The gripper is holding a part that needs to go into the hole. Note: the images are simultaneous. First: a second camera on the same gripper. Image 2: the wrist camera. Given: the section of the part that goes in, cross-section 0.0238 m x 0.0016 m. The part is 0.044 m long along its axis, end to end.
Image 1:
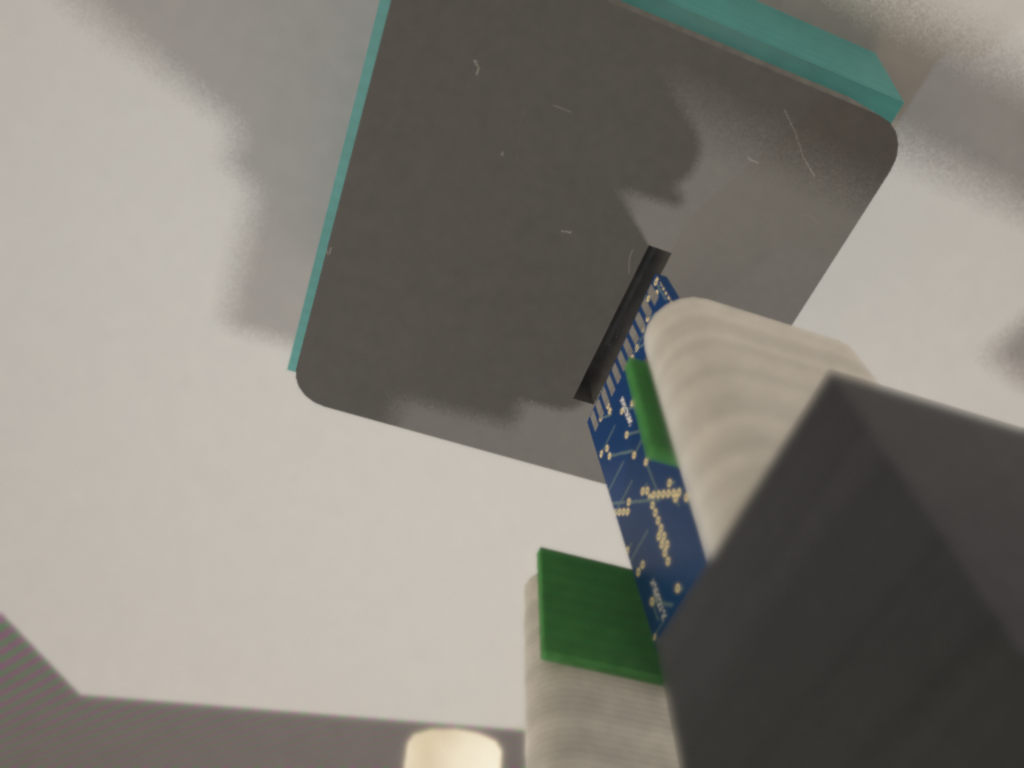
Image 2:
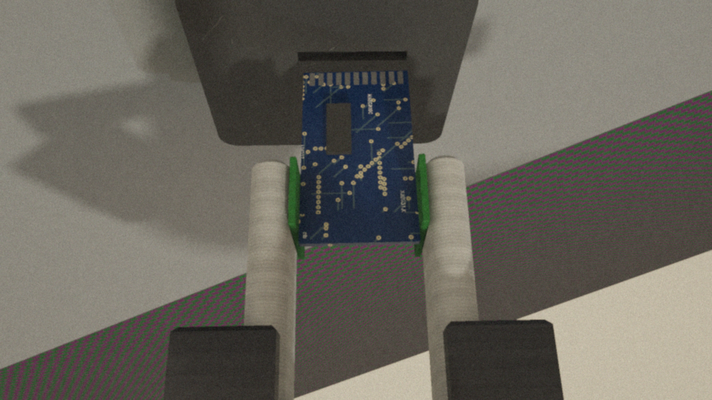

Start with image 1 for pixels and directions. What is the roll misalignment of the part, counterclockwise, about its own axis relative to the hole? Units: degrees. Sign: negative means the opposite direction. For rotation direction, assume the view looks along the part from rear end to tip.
2
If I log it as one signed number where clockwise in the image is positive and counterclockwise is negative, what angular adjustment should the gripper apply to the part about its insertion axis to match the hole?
2°
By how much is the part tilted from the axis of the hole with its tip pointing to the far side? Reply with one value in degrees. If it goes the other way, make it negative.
-2
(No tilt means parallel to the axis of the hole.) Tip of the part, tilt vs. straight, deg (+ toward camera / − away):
2°
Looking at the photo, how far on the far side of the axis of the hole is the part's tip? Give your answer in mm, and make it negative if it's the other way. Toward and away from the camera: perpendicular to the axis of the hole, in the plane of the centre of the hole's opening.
0.6
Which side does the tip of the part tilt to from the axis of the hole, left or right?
Left
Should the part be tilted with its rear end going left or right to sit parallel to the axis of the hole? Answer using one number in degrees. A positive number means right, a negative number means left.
-4
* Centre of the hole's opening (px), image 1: (619, 329)
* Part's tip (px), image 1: (624, 352)
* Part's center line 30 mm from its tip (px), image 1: (689, 505)
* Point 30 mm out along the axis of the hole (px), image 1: (659, 467)
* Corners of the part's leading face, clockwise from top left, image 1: (654, 272), (666, 275), (597, 423), (586, 421)
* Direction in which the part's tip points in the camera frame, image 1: [-0.10, -0.56, 0.83]
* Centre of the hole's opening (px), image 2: (352, 56)
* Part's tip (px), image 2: (355, 73)
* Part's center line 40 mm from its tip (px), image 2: (359, 228)
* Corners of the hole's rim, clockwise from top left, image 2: (297, 51), (407, 51), (406, 60), (298, 60)
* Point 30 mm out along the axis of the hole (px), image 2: (356, 169)
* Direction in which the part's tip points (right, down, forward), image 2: [-0.02, -0.87, 0.50]
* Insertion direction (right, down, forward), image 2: [-0.03, -0.90, 0.43]
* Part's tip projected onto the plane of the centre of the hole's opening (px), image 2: (355, 55)
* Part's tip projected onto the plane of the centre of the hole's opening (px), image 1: (619, 333)
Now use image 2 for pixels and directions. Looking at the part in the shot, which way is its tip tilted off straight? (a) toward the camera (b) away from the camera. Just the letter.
b
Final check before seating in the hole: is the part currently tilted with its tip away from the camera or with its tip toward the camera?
It is tilted with its tip 4° away from the camera.
